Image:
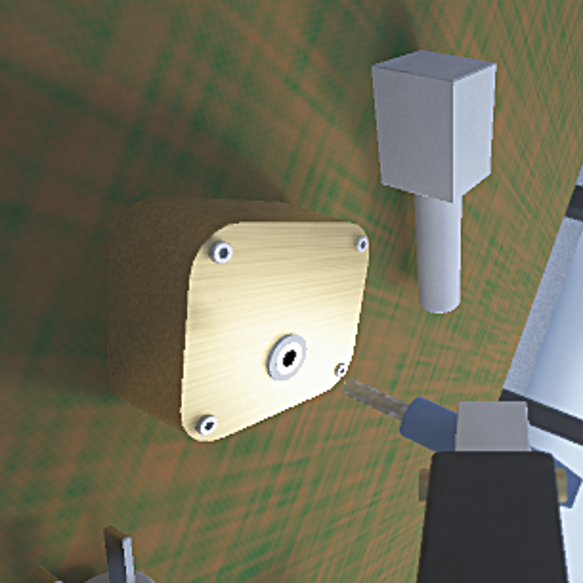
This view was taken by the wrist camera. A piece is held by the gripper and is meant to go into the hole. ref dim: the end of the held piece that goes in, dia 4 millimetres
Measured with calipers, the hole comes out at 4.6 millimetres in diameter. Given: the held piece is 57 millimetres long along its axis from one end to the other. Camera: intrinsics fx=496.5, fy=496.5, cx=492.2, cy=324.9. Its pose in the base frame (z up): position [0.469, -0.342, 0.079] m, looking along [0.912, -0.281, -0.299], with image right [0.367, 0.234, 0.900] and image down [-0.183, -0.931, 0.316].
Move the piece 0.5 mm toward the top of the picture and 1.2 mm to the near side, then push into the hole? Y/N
Yes. It's already straight, so go ahead.
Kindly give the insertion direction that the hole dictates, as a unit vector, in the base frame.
[0.00, 0.00, -1.00]
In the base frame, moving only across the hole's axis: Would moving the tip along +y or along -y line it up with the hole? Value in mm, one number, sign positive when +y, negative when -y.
1.0
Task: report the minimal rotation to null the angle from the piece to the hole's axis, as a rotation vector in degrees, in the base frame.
[-1, 1, 0]
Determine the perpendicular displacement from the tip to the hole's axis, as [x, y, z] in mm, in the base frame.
[-0.8, 1.0, 0.0]
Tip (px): (346, 385)
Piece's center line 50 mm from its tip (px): (546, 479)
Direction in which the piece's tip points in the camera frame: [-0.89, -0.34, 0.31]
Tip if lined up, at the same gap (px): (345, 382)
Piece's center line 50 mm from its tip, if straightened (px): (549, 473)
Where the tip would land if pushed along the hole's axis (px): (291, 361)
